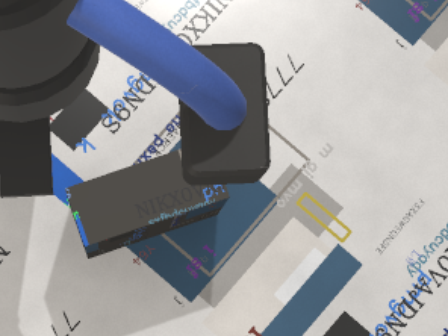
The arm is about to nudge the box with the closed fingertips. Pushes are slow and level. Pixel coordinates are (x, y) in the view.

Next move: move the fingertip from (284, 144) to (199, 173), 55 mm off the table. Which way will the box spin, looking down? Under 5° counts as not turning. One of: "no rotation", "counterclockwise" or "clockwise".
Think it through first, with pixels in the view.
In the view, it goes mostly left.
The center of mass is at (145, 202). Projected to the push's height, it's at (146, 196).
The push's line passes through the center of mass.
Pushing left, through the center of mass, slides it with almost no turn.
Answer: no rotation
